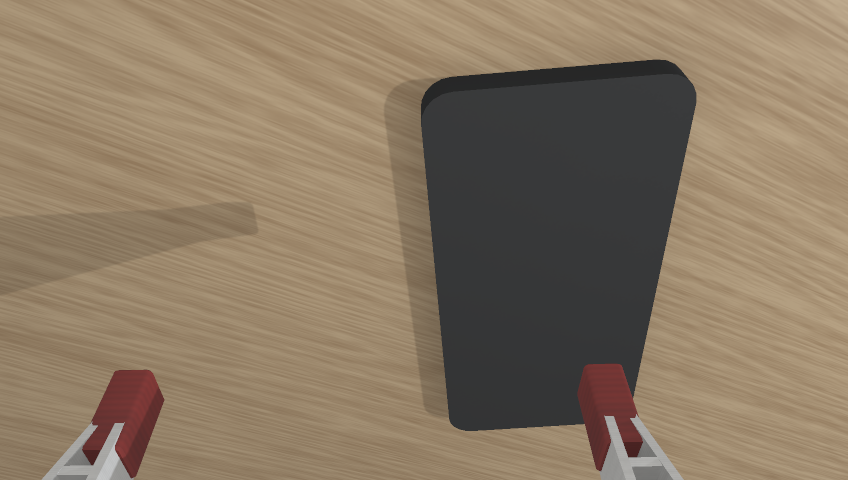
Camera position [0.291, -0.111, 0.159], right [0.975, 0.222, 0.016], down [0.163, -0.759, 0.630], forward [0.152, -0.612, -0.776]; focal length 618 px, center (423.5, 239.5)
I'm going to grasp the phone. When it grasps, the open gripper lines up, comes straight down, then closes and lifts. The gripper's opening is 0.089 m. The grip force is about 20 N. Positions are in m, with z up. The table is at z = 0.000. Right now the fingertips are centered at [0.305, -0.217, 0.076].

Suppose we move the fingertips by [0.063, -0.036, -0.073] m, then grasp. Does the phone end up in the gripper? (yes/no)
yes

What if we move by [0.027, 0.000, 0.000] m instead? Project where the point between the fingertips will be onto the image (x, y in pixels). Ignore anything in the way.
[494, 396]

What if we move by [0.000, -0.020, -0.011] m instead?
[358, 396]

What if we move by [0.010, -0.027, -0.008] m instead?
[394, 427]

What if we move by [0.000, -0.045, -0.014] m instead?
[345, 444]
